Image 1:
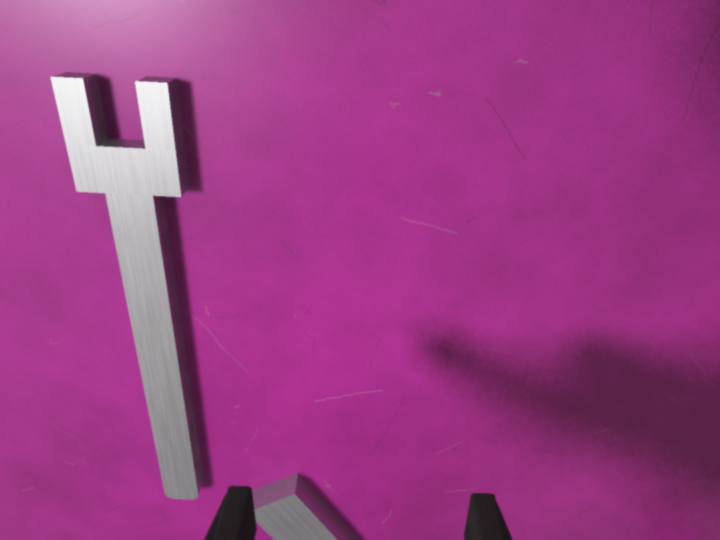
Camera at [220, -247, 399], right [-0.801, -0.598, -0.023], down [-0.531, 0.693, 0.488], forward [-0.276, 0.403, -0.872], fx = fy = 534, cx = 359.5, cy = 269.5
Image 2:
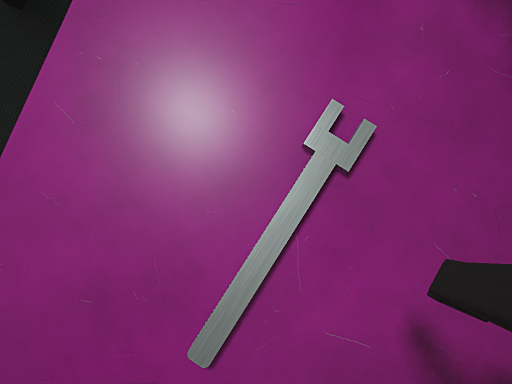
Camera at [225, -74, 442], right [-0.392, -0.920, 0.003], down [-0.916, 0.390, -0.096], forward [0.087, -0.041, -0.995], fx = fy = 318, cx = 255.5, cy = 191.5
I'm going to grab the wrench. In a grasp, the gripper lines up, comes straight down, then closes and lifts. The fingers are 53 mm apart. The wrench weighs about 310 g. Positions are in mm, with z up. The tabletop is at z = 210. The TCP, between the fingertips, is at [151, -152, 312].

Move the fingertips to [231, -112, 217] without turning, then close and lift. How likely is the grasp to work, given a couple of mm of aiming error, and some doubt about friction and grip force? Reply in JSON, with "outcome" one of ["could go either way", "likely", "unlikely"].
{"outcome": "likely"}

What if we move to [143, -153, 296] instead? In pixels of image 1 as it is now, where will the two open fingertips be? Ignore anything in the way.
[294, 467] and [484, 472]

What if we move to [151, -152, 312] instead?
[256, 506] and [468, 512]
